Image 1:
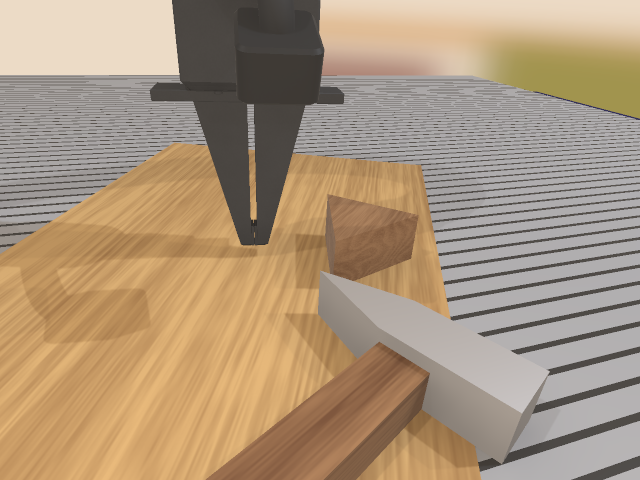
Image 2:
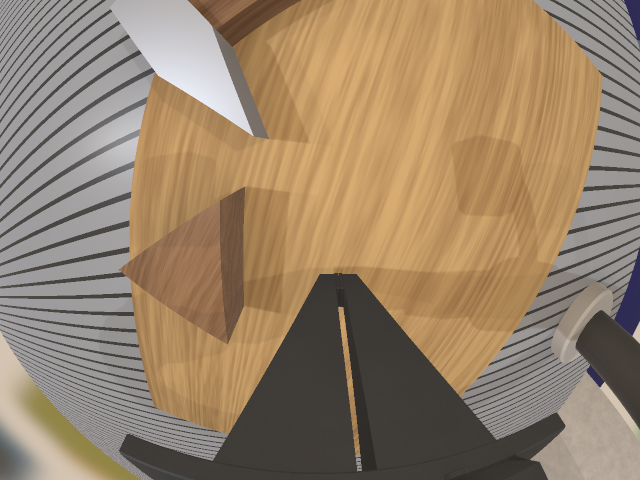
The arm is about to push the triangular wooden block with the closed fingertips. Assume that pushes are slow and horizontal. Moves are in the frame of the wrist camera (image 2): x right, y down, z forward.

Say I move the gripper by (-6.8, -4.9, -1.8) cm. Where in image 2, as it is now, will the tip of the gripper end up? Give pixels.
(192, 179)

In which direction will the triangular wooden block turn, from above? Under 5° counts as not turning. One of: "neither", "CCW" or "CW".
CCW

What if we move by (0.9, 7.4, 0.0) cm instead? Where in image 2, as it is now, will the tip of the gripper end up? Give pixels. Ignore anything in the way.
(350, 405)

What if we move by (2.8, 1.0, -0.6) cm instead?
(394, 303)
